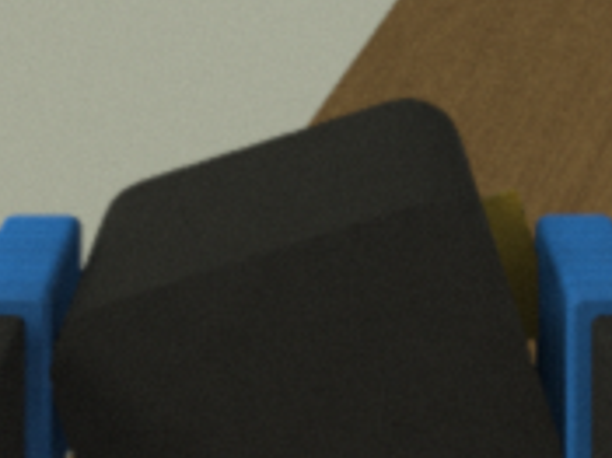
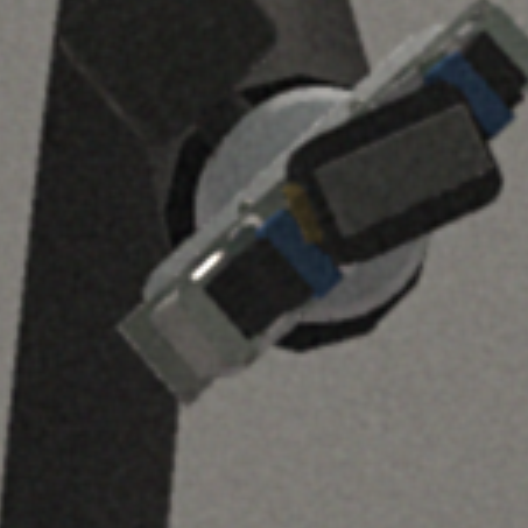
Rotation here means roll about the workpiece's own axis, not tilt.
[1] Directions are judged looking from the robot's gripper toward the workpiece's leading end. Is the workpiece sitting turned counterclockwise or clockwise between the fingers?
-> counterclockwise

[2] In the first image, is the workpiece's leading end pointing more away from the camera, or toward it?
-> away
